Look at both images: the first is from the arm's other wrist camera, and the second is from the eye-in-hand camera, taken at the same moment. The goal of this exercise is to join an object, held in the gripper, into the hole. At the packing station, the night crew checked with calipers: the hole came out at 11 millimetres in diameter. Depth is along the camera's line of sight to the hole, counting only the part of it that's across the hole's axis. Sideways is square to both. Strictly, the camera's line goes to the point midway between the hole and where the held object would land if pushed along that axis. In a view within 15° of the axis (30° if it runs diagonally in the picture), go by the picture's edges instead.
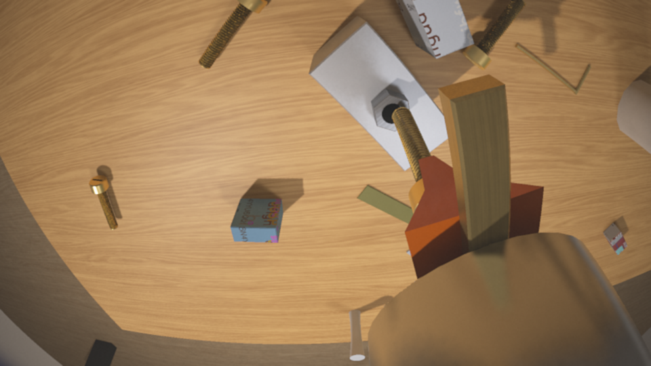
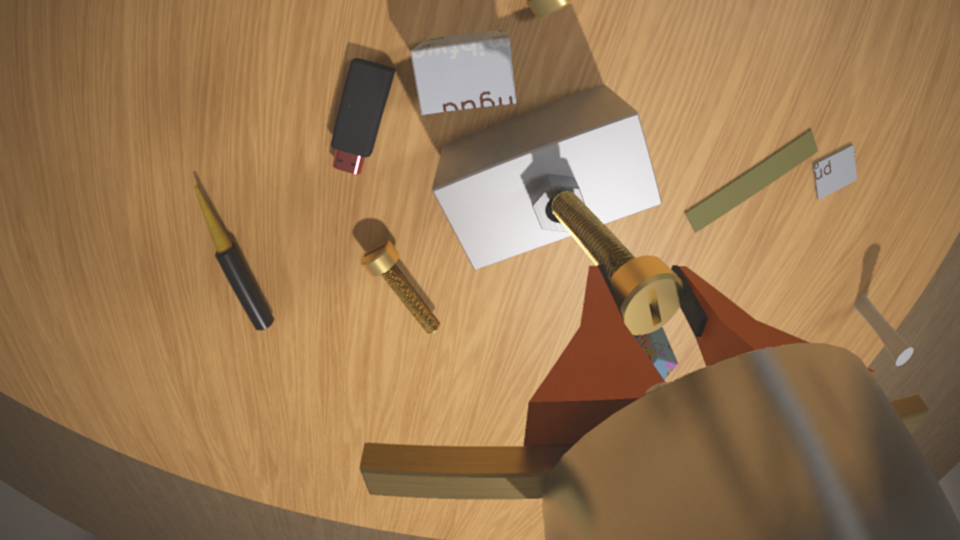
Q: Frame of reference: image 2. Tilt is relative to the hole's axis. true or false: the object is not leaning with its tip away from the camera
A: true
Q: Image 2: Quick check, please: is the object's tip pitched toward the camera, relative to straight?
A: Yes
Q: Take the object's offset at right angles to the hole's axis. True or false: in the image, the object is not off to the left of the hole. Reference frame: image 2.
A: True
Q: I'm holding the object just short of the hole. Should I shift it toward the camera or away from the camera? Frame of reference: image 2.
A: I should shift it away from the camera.
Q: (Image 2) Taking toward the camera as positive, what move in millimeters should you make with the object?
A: -3 mm
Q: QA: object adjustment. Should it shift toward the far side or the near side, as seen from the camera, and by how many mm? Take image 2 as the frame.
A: Far side, 3 mm
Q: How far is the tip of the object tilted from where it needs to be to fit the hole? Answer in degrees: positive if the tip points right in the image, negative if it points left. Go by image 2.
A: -13.3°
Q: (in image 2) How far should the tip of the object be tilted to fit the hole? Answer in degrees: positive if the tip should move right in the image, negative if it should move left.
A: +13.3°
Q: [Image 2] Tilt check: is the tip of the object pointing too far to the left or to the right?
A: left
